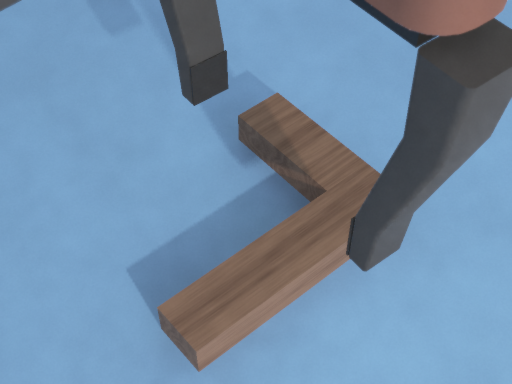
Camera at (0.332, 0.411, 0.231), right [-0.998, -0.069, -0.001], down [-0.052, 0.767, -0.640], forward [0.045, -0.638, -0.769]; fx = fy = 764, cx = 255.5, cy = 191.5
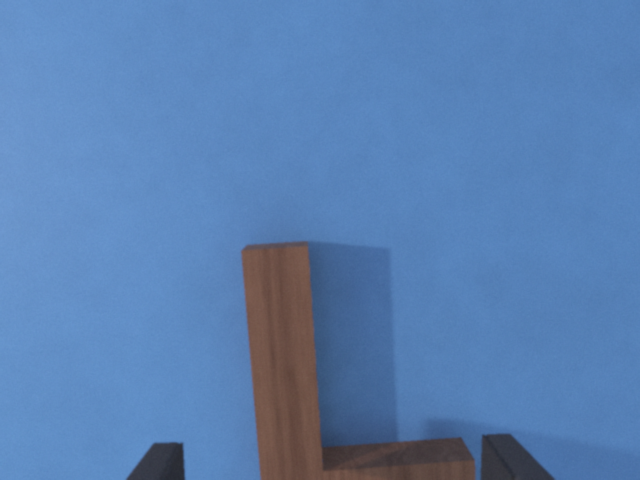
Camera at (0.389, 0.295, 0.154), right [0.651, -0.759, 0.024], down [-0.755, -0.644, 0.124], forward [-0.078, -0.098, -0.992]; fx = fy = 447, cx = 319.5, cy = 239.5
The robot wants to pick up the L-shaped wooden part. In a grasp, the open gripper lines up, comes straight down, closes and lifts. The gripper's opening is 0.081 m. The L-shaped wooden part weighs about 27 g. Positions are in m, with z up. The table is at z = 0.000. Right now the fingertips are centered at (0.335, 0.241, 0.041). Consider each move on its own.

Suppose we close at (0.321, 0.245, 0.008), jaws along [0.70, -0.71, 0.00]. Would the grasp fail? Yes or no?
No

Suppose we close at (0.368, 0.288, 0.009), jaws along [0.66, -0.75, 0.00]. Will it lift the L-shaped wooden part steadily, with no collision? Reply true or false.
true
